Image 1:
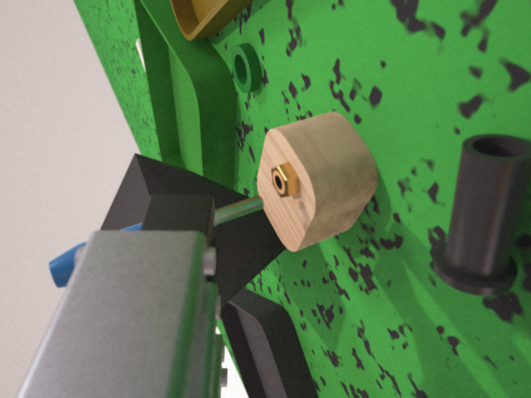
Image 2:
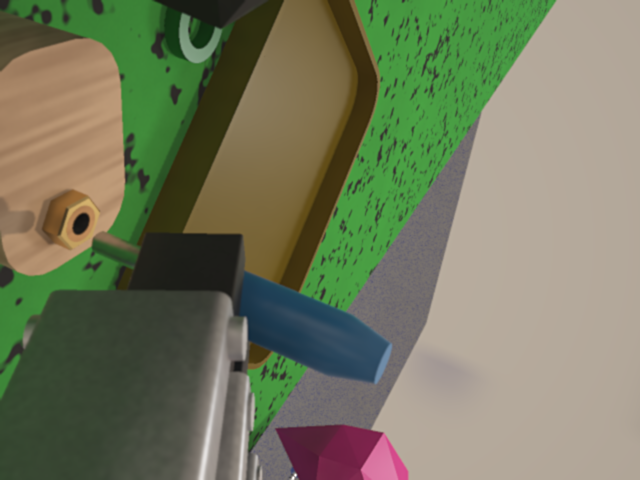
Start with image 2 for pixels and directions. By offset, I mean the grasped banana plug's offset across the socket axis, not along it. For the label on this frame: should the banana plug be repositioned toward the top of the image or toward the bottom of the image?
Top
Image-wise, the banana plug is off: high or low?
Low
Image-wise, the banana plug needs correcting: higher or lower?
Higher
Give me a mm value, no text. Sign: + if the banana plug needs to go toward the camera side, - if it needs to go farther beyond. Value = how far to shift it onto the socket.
-3.1
